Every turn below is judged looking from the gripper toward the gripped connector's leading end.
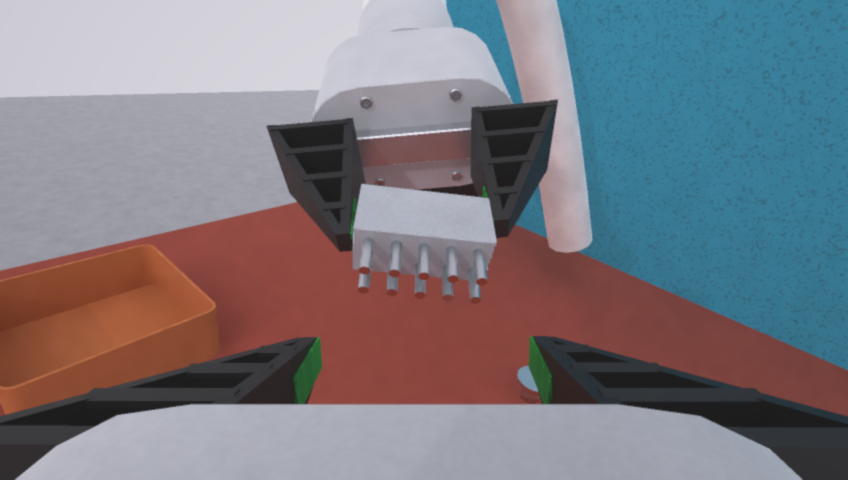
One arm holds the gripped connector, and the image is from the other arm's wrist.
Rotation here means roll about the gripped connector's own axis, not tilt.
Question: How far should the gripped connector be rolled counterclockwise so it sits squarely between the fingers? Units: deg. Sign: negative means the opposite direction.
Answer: -12
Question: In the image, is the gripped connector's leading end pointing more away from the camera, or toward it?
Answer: toward
